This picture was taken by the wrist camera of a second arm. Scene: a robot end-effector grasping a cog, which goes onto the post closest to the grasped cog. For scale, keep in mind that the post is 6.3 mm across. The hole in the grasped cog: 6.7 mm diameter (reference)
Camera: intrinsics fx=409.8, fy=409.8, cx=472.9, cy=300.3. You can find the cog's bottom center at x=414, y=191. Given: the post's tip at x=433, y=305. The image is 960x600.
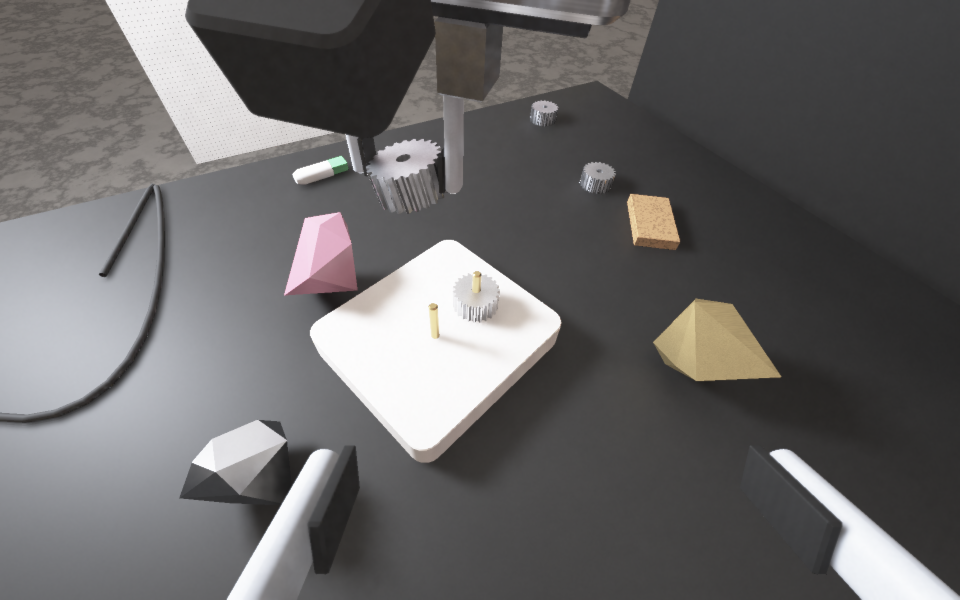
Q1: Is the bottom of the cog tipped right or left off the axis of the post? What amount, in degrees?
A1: 11° right
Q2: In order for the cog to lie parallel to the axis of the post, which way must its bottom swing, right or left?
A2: Left
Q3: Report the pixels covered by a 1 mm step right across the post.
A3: 1.6
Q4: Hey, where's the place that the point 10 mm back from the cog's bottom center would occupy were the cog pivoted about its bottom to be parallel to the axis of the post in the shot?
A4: x=412, y=173
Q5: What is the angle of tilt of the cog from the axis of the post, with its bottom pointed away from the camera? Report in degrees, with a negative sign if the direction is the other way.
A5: -5
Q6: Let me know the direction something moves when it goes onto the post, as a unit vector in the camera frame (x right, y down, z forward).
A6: [-0.03, 0.63, 0.78]
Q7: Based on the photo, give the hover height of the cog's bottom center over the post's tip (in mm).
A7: 87.4
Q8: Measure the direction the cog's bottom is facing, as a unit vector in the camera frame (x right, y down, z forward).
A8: [0.18, 0.66, 0.73]
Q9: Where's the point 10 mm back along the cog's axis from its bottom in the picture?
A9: x=408, y=172
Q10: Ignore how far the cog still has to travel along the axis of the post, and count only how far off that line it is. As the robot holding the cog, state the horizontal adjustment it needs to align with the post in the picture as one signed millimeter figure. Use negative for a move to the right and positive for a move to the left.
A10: -4.7 mm
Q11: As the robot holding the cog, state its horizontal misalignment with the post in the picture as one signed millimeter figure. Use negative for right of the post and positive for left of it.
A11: +4.7 mm
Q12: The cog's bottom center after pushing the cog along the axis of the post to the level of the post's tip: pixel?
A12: x=425, y=306
